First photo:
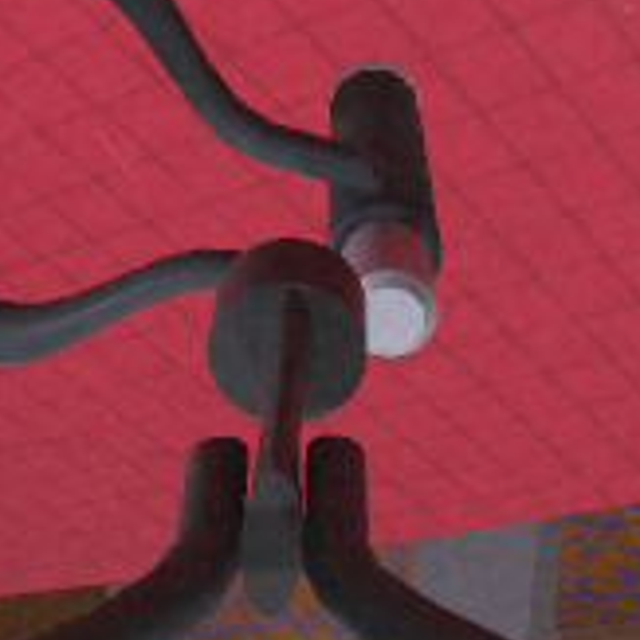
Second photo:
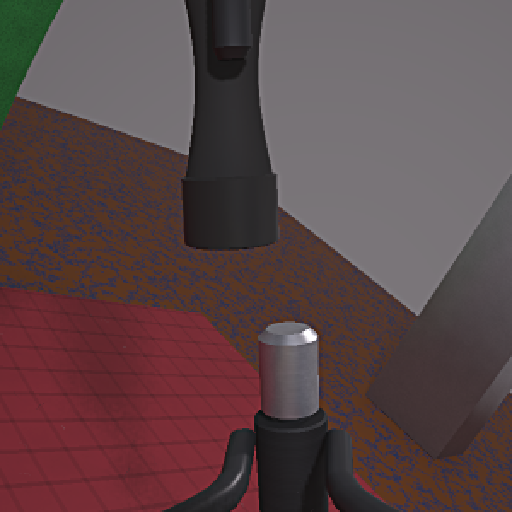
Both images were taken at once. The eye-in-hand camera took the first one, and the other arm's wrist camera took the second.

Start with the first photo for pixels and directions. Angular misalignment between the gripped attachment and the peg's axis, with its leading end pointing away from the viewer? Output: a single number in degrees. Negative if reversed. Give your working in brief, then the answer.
If it were straight, the gripped attachment would be seen about 26° from end-on
It's seen about 26° from end-on
Its tail end leans 26 - 26 = 0°
Final answer: 0
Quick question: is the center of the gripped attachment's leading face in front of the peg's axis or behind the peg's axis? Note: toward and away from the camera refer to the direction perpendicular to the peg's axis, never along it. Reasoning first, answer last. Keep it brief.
The first photo: leading end at [291, 305], peg at [390, 319]
The second photo: leading end at [231, 241], peg at [287, 328]
Let g be the gap along the axis, d the offset away from the first photo's camera, and s the offset to the right in the first photo
s ≈ -12.5 mm
In the first photo it looks -2.6 mm out along the axis: 0.45 g + 0.89 d + 0.06 s = -2.6
In the second photo it looks 16.7 mm out along the axis: 0.96 g + 0.07 d + 0.29 s = 16.7
Solving: g = 22.1 mm, d = -13.3 mm
Final answer: in front
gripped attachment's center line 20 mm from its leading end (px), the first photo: [284, 387]
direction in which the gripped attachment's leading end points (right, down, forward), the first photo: [0.02, -0.38, 0.92]
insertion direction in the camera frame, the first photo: [0.01, -0.38, 0.93]
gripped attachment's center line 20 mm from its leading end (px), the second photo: [228, 135]
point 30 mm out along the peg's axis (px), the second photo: [283, 190]
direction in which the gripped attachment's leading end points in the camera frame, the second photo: [0.01, 0.95, 0.31]
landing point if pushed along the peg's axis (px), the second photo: [237, 352]
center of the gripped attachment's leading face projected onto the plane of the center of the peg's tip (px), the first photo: [295, 232]
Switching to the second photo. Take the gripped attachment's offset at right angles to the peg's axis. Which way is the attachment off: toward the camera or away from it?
Toward the camera, 14.7 mm.
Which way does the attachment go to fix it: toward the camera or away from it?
Away from the camera, 14.7 mm.
